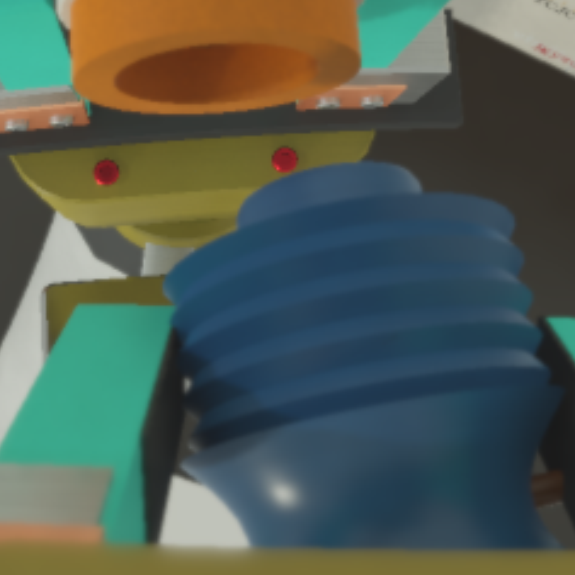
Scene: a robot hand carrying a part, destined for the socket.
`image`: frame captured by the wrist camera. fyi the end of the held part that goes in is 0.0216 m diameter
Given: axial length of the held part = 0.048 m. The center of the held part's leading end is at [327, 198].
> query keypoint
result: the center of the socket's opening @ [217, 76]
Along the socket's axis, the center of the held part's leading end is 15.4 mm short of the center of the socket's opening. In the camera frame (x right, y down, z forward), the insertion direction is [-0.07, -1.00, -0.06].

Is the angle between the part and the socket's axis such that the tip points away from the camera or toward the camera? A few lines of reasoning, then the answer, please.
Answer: If it were straight, the part would be seen about 81° from end-on
It's seen about 70° from end-on
Its tail end leans 81 - 70 = 11° toward the camera, so its tip points away from the camera
Final answer: Away
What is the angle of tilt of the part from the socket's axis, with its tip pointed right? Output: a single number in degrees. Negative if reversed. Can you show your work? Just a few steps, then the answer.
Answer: Tip at [327, 198]
30 mm back along its center line: [378, 455]
If it were straight, that would be at [346, 458]
The difference has a component of 28.3 px right
At about 8.9 px/mm, that's 28.3 / 8.9 = 3.2 mm
Its tail end leans asin(3.2 / 30) = 6° that way, so its tip points left
Final answer: -6
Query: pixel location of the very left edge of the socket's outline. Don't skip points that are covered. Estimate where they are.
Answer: [115, 86]
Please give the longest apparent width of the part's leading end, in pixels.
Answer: 178 px
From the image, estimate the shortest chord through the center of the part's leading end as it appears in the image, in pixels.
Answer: 61 px
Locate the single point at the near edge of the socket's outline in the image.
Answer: [209, 44]
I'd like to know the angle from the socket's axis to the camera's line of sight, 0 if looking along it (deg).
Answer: 73 degrees
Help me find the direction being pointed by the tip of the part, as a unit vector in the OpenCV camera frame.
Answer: [-0.18, -0.97, 0.14]
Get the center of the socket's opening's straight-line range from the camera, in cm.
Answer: 11.6 cm
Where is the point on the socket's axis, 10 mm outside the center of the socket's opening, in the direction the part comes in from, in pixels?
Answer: [223, 159]
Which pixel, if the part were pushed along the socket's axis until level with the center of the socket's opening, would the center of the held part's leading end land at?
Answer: [316, 71]
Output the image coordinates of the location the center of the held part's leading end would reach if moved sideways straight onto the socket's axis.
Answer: [226, 204]
